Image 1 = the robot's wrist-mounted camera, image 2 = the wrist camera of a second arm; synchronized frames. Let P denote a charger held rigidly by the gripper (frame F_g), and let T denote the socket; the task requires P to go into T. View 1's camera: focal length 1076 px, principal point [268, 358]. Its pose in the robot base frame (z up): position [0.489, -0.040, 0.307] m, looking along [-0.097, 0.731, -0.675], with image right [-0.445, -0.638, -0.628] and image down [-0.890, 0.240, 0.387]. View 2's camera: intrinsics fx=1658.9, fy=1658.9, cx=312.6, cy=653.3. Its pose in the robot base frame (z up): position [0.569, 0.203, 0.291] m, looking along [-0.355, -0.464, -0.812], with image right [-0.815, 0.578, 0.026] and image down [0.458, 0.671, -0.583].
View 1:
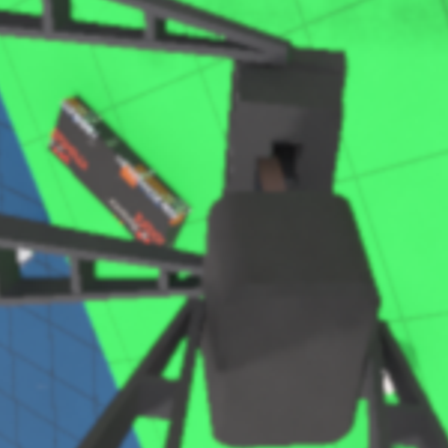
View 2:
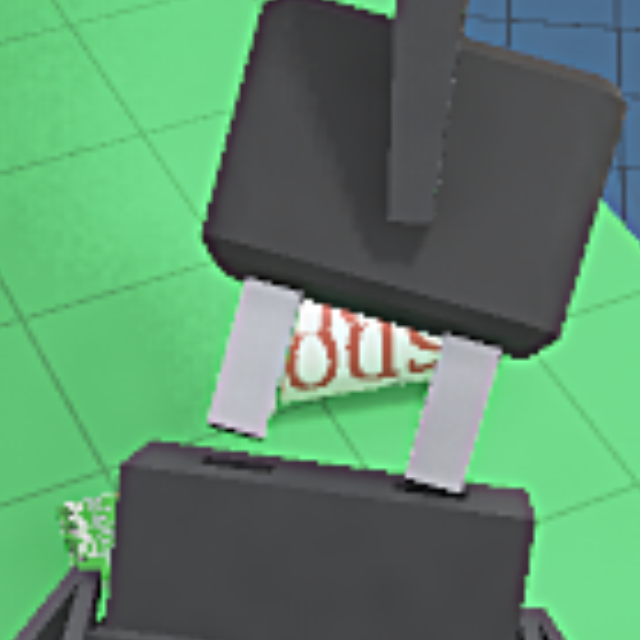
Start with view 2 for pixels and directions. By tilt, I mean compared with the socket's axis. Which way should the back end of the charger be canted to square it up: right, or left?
It should be canted left.

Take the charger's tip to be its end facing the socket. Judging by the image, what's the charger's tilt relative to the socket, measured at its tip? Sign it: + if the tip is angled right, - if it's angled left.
-8°

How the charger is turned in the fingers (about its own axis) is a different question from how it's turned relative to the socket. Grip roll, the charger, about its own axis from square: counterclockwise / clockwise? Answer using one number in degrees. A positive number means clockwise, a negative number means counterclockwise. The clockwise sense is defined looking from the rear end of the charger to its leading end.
0

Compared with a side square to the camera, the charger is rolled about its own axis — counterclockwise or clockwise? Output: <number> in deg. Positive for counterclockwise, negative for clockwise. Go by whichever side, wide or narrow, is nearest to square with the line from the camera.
-1

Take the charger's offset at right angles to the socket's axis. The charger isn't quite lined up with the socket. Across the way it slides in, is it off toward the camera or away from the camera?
toward

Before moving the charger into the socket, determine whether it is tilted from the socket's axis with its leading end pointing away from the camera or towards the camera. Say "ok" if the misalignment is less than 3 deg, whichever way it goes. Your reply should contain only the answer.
Towards

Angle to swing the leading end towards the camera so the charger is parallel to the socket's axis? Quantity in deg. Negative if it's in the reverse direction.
-8
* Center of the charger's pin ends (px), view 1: [259, 216]
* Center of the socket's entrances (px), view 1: [279, 213]
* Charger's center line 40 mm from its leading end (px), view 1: [290, 361]
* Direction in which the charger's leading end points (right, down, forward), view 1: [-0.14, -0.70, 0.70]
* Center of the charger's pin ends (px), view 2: [332, 462]
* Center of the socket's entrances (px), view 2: [333, 477]
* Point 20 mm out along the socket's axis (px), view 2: [356, 294]
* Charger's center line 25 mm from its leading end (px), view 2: [396, 235]
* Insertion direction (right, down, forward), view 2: [-0.12, 0.96, 0.26]
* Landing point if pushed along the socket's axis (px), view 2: [330, 482]
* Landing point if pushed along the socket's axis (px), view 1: [259, 211]
